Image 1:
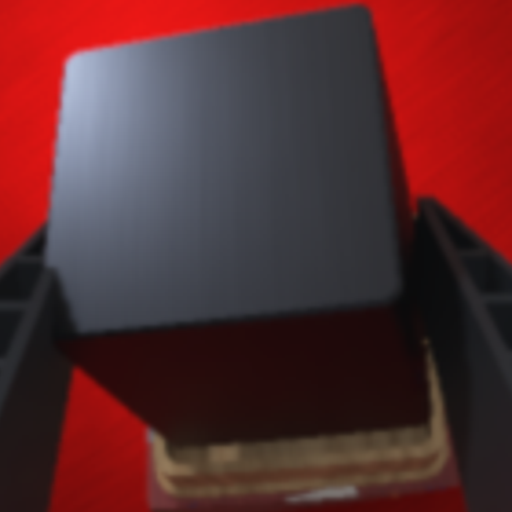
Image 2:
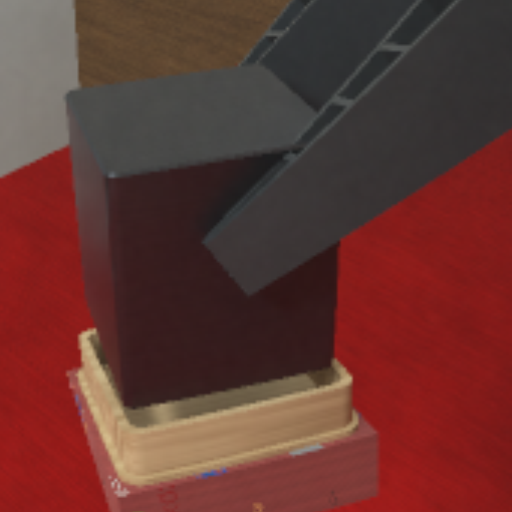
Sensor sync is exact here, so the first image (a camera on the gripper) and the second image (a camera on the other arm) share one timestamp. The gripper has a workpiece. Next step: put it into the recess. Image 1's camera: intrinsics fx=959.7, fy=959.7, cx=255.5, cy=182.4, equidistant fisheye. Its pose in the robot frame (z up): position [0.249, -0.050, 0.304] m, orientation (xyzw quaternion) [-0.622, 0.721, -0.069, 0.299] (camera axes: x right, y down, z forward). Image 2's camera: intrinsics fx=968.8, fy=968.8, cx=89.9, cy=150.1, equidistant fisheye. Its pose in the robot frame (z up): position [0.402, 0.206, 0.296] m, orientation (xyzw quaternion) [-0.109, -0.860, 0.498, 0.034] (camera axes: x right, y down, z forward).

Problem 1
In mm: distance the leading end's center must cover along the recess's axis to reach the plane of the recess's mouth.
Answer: 8.1 mm

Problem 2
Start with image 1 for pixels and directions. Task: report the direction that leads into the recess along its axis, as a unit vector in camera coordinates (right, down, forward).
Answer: [0.09, 0.51, 0.85]

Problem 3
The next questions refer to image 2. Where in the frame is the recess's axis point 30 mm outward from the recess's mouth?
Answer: x=201, y=261

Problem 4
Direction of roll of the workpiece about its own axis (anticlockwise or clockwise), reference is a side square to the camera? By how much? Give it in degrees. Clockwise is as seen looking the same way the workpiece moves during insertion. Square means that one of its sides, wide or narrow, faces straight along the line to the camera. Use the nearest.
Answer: 16 deg anticlockwise

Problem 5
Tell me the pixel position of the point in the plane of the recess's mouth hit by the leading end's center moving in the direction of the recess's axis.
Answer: x=204, y=355

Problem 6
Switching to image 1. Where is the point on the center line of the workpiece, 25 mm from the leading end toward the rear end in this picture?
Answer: x=268, y=269

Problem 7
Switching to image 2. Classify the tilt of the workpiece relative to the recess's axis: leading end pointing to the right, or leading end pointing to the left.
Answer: left

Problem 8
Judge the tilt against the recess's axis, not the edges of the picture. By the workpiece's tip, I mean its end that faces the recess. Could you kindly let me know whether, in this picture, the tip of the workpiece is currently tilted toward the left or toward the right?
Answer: The tip is tilted toward the left.

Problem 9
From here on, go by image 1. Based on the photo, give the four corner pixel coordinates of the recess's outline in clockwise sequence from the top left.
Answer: x=163, y=229, x=403, y=209, x=434, y=444, x=165, y=465

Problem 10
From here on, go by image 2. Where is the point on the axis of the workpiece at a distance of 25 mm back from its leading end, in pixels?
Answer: x=200, y=256

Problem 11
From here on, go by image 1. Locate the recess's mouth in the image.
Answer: x=290, y=332

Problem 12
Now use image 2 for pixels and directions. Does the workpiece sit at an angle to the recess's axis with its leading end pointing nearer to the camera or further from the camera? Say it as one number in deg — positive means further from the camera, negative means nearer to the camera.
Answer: 8

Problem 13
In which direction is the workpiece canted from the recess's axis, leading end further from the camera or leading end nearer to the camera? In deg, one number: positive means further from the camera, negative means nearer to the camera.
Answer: 8

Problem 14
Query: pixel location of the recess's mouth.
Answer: x=207, y=357

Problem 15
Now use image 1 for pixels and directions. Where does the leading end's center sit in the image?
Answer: x=293, y=315

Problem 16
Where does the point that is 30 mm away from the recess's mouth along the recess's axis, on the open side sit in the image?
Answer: x=282, y=277

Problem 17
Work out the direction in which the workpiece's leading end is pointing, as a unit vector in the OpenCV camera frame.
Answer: [0.24, 0.50, 0.83]

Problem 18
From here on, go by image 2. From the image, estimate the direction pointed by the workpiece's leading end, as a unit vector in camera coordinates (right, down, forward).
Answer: [0.08, 0.91, 0.40]

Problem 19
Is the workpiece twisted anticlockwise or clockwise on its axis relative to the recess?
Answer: clockwise

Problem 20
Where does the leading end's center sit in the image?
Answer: x=202, y=331

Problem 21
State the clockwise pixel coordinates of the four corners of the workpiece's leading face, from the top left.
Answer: x=86, y=297, x=262, y=265, x=333, y=367, x=127, y=410

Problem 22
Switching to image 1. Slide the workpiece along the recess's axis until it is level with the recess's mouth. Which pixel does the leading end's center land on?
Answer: x=295, y=329
